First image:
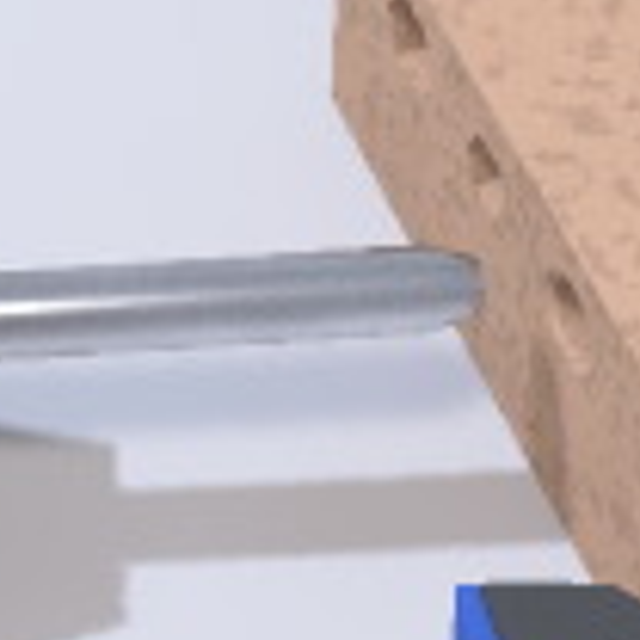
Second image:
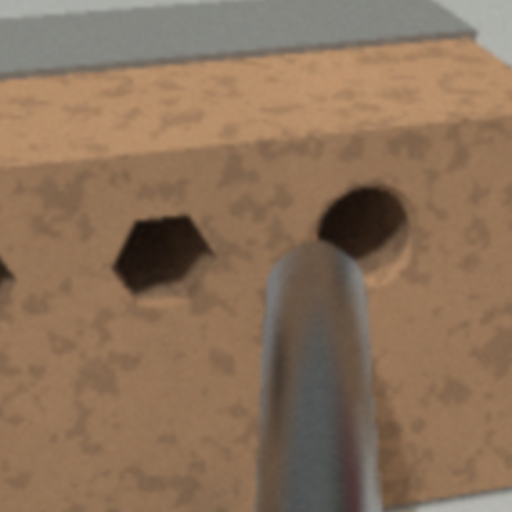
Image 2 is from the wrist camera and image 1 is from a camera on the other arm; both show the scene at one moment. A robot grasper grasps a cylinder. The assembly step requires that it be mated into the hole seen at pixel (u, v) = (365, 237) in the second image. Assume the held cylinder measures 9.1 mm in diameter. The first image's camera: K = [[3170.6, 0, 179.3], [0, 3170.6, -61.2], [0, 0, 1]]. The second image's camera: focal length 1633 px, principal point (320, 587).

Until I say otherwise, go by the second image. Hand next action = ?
Tilt the cylinder's tail end 17° right, pivoting on its tip. Shift the cylinder 7.1 mm right. Then slide it straight in.
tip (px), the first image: (481, 285)
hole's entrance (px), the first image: (568, 322)
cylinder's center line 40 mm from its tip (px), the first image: (87, 310)
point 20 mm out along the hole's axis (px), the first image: (385, 380)
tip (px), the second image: (315, 267)
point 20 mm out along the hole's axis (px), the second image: (440, 320)
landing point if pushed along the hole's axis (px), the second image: (295, 242)
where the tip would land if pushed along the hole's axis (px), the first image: (539, 267)
